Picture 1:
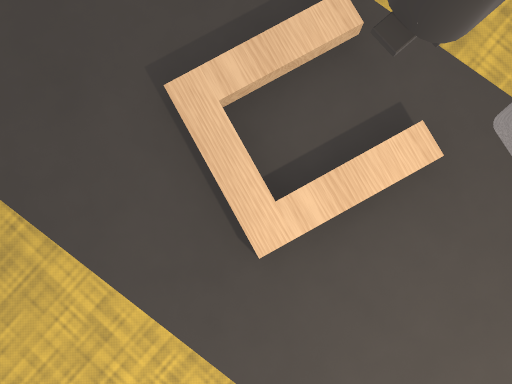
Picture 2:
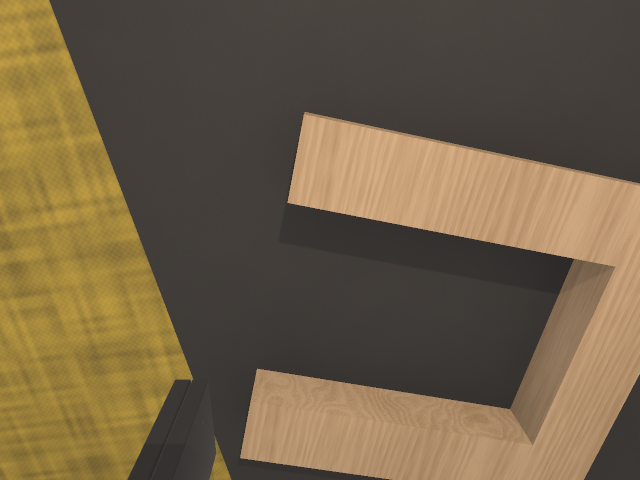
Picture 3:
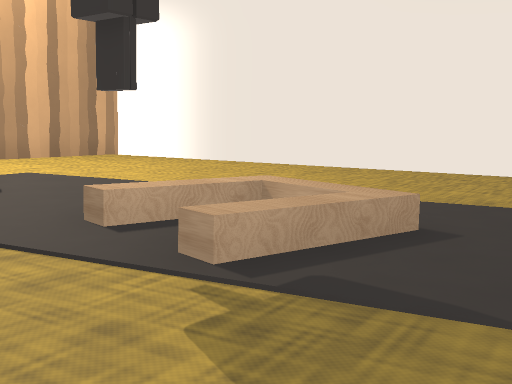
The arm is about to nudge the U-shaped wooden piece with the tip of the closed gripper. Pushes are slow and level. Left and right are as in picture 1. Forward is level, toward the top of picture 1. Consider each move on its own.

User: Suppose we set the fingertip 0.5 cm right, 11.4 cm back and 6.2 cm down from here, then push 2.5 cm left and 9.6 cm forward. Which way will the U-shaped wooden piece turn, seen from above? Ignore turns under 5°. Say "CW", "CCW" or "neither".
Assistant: CCW

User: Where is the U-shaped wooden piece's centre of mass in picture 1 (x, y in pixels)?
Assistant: (285, 132)

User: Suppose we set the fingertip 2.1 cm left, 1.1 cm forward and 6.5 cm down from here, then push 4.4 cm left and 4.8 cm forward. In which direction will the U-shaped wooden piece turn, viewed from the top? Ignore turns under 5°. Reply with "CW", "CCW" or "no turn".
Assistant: CCW

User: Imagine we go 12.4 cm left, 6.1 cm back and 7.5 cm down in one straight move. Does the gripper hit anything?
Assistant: Yes.

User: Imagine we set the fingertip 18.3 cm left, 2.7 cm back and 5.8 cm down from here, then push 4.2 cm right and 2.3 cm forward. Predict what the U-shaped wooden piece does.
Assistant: It slides, and turns clockwise by about 15° (seen from above).

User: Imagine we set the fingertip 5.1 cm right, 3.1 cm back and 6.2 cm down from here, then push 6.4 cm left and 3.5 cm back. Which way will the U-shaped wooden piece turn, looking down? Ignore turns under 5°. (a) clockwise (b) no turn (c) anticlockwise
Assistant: a

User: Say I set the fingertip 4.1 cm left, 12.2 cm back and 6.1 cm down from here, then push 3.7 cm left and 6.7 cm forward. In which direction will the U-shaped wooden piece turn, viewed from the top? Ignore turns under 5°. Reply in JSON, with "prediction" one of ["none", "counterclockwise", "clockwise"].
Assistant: {"prediction": "none"}

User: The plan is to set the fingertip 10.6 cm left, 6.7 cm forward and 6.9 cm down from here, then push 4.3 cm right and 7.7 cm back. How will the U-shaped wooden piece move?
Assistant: It slides, and turns clockwise by about 15° (seen from above).

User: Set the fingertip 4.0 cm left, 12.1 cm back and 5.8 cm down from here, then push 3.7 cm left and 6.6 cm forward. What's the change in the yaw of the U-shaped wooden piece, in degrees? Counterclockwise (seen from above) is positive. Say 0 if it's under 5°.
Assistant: 0
